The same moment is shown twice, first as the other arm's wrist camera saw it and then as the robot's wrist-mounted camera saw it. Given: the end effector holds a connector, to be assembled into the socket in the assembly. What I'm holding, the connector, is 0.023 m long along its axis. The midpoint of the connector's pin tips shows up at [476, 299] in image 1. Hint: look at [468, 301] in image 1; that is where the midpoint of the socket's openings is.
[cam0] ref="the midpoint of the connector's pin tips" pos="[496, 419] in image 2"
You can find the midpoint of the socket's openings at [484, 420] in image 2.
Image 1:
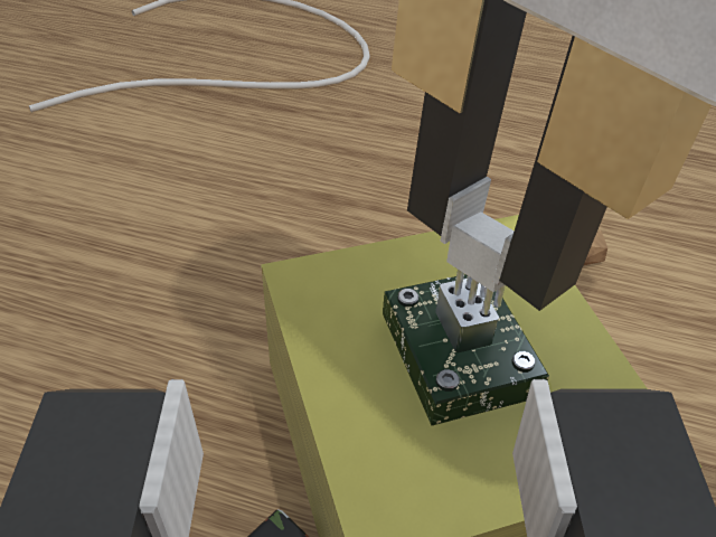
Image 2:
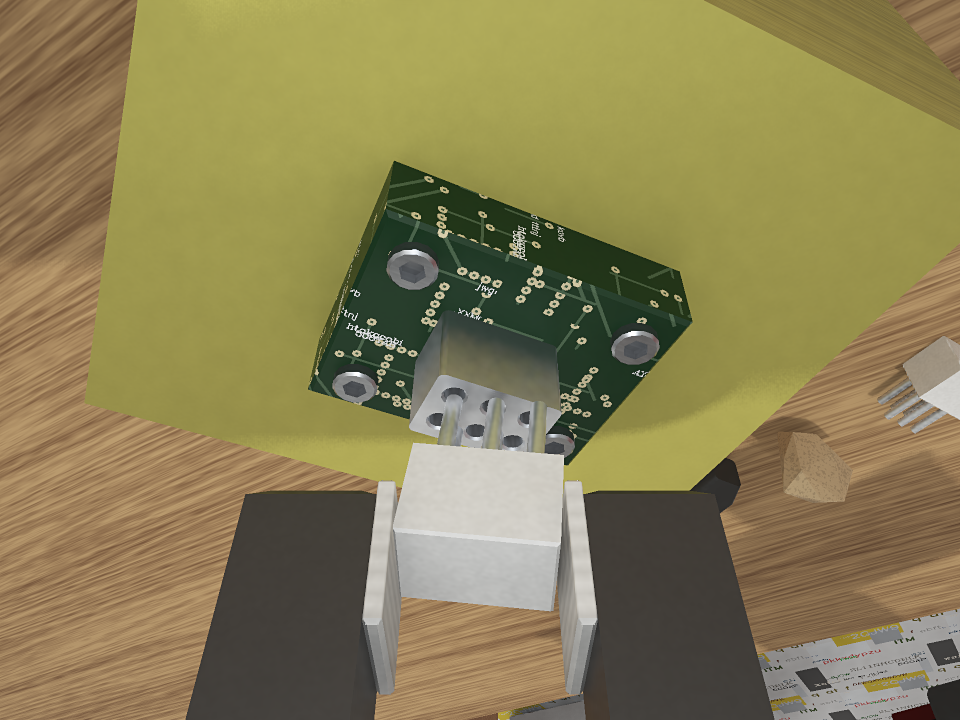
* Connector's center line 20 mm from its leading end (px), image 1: [488, 240]
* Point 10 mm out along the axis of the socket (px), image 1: [474, 276]
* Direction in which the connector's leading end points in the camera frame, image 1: [-0.06, 0.79, 0.61]
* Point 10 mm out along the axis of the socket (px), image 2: [483, 486]
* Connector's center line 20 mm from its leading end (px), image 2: [478, 552]
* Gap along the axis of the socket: 1.1 mm
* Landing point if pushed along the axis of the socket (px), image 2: [496, 412]
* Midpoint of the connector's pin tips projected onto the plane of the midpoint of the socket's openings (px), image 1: [476, 301]
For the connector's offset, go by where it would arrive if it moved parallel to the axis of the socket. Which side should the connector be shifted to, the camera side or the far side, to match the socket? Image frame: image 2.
The far side, 1.5 mm.
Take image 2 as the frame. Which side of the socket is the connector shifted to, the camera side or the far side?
The camera side, 1.5 mm.
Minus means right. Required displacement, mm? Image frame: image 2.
1.4 mm
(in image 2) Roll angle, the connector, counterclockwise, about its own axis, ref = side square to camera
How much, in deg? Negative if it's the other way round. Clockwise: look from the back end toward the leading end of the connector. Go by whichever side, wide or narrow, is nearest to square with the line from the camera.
4
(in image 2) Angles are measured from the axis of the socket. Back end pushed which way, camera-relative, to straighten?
Away from the camera.
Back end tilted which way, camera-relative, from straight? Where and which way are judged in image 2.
Toward the camera.
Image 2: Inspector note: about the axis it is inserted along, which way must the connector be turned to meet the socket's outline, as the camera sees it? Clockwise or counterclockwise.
clockwise
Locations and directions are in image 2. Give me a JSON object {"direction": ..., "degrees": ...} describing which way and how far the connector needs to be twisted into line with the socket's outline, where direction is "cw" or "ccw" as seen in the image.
{"direction": "cw", "degrees": 24}
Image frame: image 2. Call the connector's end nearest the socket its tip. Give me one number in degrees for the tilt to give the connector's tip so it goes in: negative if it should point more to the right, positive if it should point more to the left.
+5°
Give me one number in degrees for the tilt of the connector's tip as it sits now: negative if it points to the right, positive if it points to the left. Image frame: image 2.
-5°
